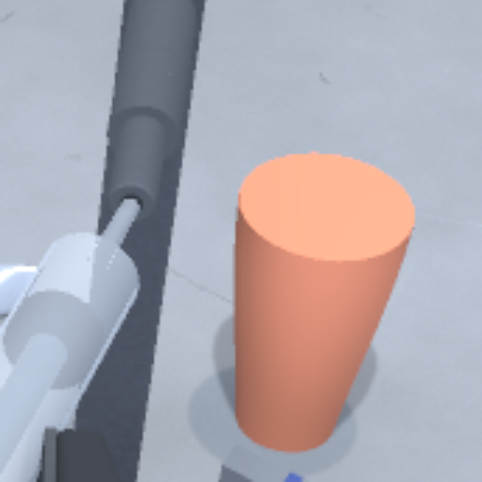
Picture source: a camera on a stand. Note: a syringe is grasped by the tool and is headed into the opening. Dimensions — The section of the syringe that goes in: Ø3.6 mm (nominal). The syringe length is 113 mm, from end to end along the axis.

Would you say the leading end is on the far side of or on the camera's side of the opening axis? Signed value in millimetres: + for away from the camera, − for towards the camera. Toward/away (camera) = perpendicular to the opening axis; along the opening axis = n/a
-1.1
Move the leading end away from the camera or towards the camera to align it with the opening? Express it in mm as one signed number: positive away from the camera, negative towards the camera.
+1.1
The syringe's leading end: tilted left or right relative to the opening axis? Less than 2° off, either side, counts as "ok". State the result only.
right
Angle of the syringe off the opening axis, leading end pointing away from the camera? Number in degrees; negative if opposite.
+3
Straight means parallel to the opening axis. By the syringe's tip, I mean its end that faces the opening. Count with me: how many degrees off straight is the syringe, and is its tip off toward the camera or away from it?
3 degrees, away from the camera.
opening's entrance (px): (131, 204)
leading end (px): (131, 205)
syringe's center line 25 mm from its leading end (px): (83, 288)
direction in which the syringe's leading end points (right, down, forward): [0.38, -0.59, 0.71]
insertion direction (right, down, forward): [0.19, -0.68, 0.71]
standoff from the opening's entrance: 1.8 mm
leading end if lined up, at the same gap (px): (130, 211)
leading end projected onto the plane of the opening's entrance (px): (132, 199)
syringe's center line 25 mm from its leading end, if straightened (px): (115, 302)
